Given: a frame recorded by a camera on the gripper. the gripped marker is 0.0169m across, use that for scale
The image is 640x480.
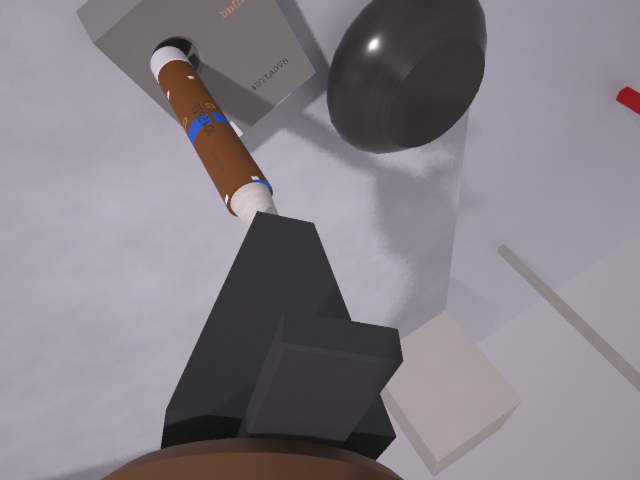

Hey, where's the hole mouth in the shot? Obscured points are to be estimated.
(178, 62)
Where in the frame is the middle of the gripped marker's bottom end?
(168, 63)
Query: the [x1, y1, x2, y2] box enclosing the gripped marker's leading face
[152, 47, 184, 78]
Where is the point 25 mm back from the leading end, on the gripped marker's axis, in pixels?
(185, 90)
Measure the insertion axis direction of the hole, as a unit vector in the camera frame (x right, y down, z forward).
[-0.50, -0.68, 0.53]
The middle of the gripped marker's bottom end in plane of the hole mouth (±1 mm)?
Yes
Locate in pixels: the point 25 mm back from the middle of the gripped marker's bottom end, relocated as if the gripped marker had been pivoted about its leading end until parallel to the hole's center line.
(187, 90)
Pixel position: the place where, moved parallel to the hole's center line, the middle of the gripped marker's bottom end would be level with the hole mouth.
(168, 62)
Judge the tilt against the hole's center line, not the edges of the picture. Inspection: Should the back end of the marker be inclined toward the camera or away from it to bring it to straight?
The back end should be inclined 2° away from the camera.
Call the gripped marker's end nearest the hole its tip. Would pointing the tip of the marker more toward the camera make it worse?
No
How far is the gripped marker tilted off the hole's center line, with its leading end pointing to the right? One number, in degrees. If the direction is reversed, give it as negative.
2
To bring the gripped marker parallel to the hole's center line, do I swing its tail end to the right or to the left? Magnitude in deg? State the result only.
2 deg right
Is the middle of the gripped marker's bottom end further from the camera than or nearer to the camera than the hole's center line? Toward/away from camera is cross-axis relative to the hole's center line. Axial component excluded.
Nearer
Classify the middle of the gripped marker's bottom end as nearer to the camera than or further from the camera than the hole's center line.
Nearer
